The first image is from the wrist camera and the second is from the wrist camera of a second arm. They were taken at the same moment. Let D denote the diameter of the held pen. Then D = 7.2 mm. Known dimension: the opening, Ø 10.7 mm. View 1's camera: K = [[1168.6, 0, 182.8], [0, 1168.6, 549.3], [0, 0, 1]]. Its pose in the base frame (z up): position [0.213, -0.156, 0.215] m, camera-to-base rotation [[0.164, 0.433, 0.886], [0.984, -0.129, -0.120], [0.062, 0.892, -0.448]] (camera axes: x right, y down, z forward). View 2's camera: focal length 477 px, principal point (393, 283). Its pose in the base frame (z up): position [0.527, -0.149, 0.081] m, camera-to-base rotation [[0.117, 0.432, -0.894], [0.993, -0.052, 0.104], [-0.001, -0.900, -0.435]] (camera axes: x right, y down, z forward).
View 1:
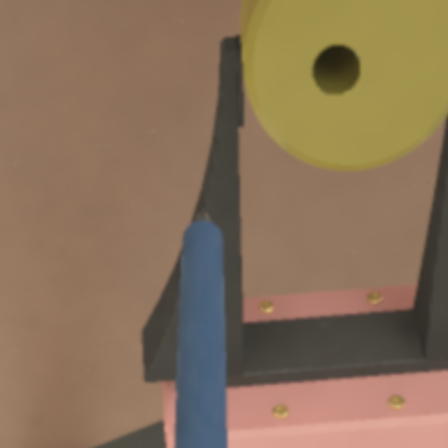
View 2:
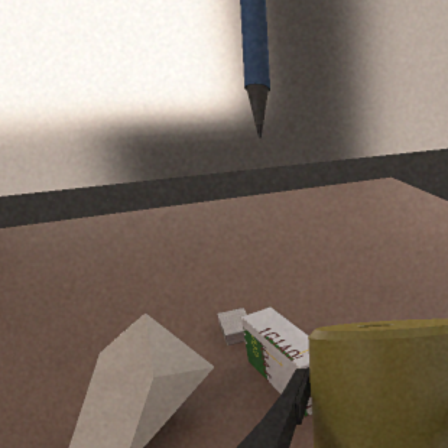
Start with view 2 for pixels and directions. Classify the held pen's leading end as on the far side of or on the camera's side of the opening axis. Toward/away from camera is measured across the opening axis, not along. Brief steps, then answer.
View 2: leading end at (259, 137), opening at (375, 325)
View 1: leading end at (202, 210), opening at (336, 70)
Let g be the gap along the axis, d the offset away from view 2's camera, and s the offset to the right in view 2
s ≈ -30.9 mm
In view 2 it looks 55.5 mm out along the axis: 1.0 g + 0.06 d + 0.01 s = 55.5
In view 1 it looks 13.8 mm out along the axis: 0.26 g - 0.95 d + 0.17 s = 13.8
Solving: g = 56.1 mm, d = -4.7 mm
=> Camera's side

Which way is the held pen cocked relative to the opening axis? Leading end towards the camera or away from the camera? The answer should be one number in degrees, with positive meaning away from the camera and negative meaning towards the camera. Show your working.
If it were straight, the held pen would be seen about 109° from end-on
It's seen about 108° from end-on
Its back end leans 109 - 108 = 1° towards the camera, so its leading end points away from the camera
=> 1

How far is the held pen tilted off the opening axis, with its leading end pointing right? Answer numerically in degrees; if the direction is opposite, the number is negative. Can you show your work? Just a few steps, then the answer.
Leading end at (259, 137)
30 mm back along its center line: (254, 33)
If it were straight, that would be at (254, 34)
The difference has a component of 0.0 px right
At about 3.58 px/mm, that's 0.0 / 3.58 = 0.0 mm
Its back end leans asin(0.0 / 30) = 0° that way
=> 0

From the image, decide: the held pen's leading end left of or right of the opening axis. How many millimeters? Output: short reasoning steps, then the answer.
Leading end at (259, 137), opening at (375, 325)
Gap along the axis ≈ 56.0 mm
Pushed straight in, it lands at (269, 333)
Its miss has a component of 106.5 px left
Scale that way ≈ 3.45 px/mm
Offset = 106.5 / 3.45 = 30.9 mm
=> Left, 30.9 mm
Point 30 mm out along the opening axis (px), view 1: (349, 109)
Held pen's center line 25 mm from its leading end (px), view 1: (202, 265)
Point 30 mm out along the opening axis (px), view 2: (370, 226)
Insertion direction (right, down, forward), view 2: [0.05, 1.00, -0.03]
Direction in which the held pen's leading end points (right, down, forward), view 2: [0.05, 1.00, -0.01]
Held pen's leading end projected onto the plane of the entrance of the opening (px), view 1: (204, 121)
